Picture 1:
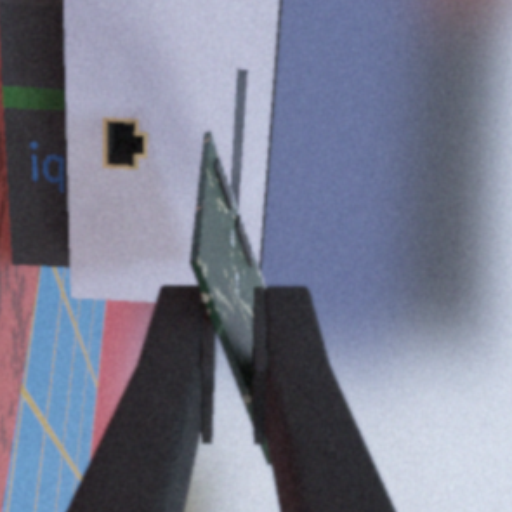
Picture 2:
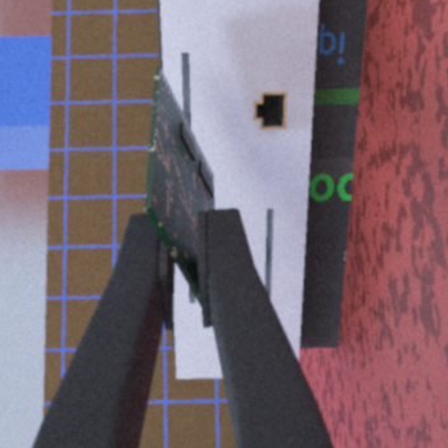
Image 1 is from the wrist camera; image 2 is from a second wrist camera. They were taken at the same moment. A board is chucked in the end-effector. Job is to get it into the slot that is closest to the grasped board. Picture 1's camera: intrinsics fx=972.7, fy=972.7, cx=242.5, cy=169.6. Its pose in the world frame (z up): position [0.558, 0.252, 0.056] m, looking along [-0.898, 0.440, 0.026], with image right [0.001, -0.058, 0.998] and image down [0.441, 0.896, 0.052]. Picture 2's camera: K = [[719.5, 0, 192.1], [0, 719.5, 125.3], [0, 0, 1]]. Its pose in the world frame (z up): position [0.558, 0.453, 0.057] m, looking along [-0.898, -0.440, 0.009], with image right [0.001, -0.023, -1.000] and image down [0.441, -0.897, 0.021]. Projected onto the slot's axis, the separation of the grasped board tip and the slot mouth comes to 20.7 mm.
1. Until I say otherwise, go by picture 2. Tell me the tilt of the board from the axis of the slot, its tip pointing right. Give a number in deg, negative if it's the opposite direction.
0
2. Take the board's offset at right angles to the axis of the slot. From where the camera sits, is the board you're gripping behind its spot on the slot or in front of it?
In front
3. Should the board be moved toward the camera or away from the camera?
away from the camera
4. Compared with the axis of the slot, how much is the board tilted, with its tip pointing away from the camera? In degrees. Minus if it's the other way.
-5
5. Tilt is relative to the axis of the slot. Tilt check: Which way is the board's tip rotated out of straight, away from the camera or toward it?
The tip is rotated 5° toward the camera.
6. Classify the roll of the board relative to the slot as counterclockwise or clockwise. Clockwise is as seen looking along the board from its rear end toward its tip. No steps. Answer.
counterclockwise
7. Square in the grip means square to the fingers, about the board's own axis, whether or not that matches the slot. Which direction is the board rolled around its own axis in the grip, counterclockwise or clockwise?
counterclockwise
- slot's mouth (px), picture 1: (237, 150)
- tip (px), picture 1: (236, 212)
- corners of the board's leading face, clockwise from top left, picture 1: (204, 133), (211, 130), (266, 287), (260, 288)
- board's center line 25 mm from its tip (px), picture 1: (235, 260)
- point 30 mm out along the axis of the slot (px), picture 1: (237, 208)
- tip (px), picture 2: (185, 123)
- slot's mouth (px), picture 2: (187, 112)
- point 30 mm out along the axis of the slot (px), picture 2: (186, 155)
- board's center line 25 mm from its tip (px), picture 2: (185, 171)
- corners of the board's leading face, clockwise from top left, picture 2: (155, 68), (160, 66), (213, 173), (208, 174)
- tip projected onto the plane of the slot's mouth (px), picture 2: (186, 95)
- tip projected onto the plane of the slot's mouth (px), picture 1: (236, 172)
